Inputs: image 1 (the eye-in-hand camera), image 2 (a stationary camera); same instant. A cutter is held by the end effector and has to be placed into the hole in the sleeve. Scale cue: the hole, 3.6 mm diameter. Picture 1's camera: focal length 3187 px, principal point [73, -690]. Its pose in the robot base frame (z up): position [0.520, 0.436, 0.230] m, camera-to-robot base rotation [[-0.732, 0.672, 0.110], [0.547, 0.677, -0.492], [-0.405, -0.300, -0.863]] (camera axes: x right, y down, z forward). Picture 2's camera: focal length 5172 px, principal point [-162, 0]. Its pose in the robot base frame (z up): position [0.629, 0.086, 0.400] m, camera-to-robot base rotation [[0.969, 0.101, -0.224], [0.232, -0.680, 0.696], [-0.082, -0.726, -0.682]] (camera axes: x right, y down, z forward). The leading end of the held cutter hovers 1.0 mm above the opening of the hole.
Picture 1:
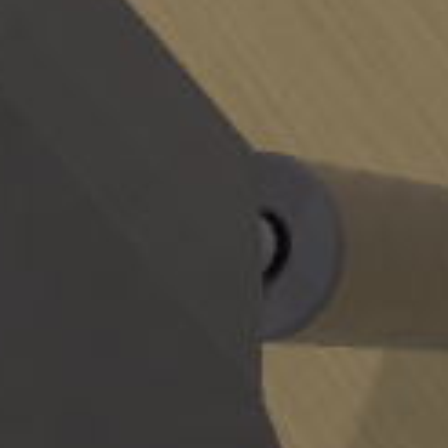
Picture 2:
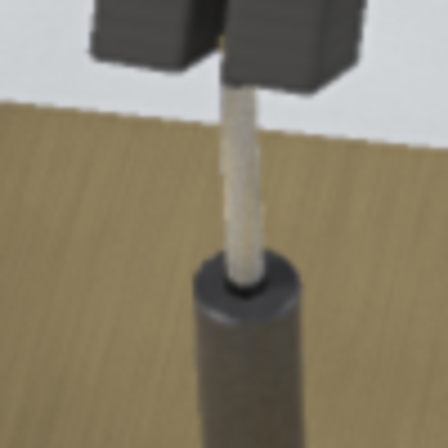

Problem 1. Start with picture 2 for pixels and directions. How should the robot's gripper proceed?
It's lined up and straight, so guide it straight in.

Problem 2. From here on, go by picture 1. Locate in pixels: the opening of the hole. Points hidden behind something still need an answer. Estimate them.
[254, 245]

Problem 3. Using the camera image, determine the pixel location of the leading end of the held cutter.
[248, 244]

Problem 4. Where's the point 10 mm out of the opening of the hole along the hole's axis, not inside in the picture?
[181, 236]

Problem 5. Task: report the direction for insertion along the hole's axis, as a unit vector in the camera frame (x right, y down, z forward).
[0.41, 0.30, 0.86]

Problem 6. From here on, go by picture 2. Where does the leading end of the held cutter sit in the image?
[245, 274]

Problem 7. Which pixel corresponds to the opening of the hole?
[246, 282]

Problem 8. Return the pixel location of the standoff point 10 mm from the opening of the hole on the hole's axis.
[243, 202]

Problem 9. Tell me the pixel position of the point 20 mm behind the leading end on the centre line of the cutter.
[238, 112]

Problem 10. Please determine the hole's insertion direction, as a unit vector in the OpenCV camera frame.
[0.08, 0.73, 0.68]

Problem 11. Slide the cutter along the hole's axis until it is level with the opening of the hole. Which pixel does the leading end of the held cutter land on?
[246, 282]

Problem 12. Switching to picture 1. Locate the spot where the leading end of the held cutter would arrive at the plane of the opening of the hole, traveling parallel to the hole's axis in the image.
[255, 245]
